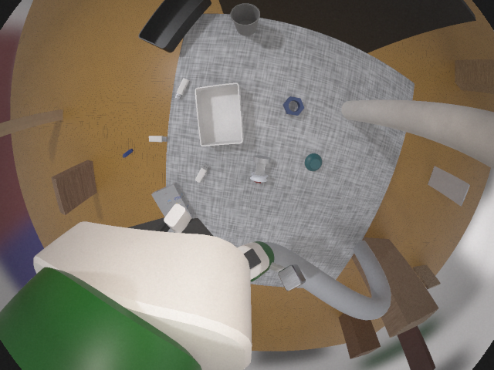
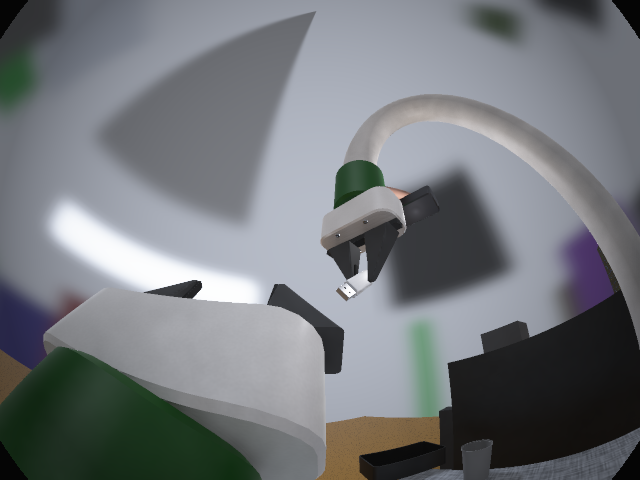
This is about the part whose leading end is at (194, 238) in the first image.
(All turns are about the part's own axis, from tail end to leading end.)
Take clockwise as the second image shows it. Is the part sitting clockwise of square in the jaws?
no

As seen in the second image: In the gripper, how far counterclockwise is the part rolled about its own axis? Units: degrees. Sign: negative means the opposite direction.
28

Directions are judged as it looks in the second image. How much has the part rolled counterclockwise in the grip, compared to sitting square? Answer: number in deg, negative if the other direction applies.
28

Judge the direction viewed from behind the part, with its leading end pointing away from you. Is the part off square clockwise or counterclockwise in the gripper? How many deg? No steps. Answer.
28° clockwise
